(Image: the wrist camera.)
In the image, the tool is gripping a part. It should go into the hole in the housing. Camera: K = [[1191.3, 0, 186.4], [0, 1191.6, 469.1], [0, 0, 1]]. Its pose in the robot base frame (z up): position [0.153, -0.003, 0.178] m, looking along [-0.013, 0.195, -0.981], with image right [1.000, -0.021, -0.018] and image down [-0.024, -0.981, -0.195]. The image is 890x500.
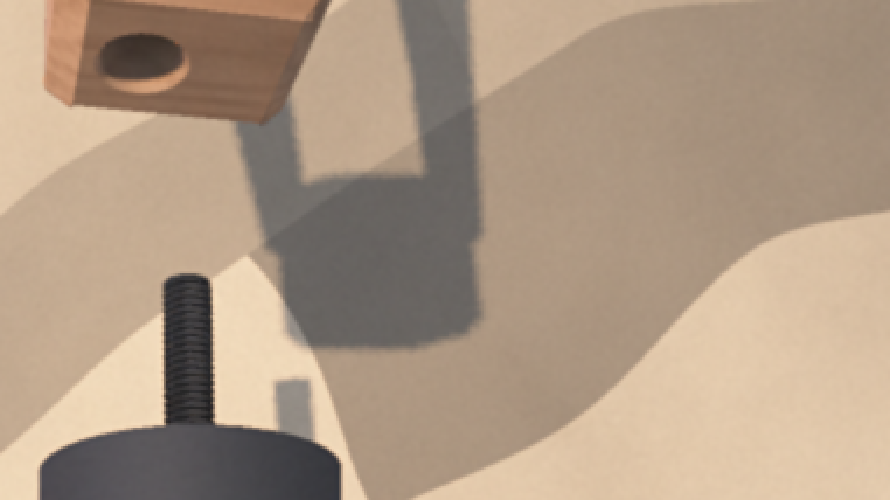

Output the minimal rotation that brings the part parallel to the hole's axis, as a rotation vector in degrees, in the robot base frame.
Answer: [0, 0, 0]
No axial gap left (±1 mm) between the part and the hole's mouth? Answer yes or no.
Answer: yes
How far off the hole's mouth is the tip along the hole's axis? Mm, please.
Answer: 0.2 mm
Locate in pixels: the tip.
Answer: (187, 283)
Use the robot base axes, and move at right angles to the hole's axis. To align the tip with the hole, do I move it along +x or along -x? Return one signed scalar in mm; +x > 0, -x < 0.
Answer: -3.0
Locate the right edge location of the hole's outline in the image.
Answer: (184, 63)
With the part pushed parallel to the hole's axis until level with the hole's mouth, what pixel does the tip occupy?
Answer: (187, 282)
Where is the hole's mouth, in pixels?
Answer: (141, 64)
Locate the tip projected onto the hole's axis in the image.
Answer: (141, 66)
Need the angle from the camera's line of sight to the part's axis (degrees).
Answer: 63
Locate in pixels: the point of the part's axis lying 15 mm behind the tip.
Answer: (189, 404)
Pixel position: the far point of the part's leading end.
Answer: (187, 294)
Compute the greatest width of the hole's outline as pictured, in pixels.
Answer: 85
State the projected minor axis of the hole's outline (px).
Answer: 53
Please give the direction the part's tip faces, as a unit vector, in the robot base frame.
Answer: [0.00, 0.99, -0.11]
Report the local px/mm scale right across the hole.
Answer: 11.9
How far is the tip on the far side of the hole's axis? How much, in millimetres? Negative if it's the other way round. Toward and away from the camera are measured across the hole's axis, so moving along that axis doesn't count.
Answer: 40.6
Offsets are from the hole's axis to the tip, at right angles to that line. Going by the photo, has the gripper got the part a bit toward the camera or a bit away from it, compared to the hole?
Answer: A bit away from the camera, 40.6 mm.
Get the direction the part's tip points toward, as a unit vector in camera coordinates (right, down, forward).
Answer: [-0.01, -0.95, 0.31]
